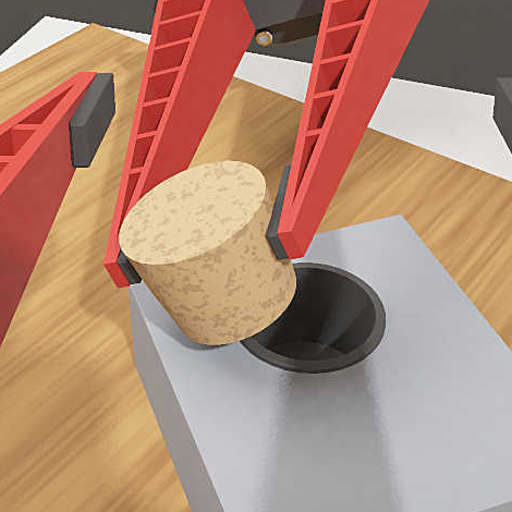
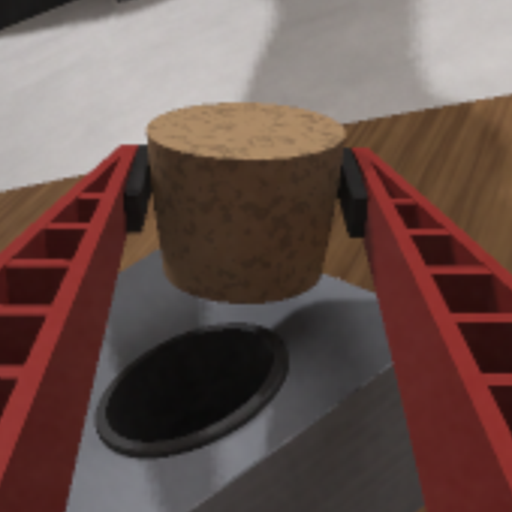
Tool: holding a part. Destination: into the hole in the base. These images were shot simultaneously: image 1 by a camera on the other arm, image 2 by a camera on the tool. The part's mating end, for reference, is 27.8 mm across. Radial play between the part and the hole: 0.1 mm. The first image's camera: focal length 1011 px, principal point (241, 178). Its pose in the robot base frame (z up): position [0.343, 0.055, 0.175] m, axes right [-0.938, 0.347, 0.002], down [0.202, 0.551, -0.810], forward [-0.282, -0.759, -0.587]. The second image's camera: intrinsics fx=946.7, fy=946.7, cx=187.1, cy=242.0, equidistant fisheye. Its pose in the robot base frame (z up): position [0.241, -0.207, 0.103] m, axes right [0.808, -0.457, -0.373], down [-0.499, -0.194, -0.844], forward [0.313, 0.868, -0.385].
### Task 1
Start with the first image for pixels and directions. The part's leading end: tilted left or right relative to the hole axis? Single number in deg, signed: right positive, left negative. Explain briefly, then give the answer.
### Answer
Leading end at (236, 298)
20 mm back along its center line: (197, 221)
If it were straight, that would be at (236, 218)
The difference has a component of 39.7 px left
At about 5.37 px/mm, that's 39.7 / 5.37 = 7.4 mm
Its tail end leans asin(7.4 / 20) = 22° that way, so its leading end points right
Final answer: 22

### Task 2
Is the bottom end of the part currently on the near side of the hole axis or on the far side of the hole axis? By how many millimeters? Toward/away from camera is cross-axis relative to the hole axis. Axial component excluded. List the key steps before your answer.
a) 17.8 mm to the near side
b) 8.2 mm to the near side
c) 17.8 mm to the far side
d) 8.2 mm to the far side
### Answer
The first image: leading end at (236, 298), hole at (308, 311)
The second image: leading end at (242, 268), hole at (188, 382)
Let g be the gap along the axis, d the offset away from the first image's camera, and s the offset to the right in the first image
s ≈ -14.6 mm
In the first image it looks 1.7 mm out along the axis: 0.73 g + 0.69 d + 0.03 s = 1.7
In the second image it looks 12.4 mm out along the axis: 0.86 g - 0.5 d + 0.06 s = 12.4
Solving: g = 10.7 mm, d = -8.2 mm
Final answer: b

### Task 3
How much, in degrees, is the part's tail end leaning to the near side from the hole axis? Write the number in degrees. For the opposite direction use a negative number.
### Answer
-1
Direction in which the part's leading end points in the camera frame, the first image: [0.37, 0.78, 0.51]
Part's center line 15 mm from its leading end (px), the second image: (244, 177)
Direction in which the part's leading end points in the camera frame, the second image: [0.00, 0.92, 0.40]
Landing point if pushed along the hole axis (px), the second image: (265, 322)
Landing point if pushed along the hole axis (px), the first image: (236, 336)
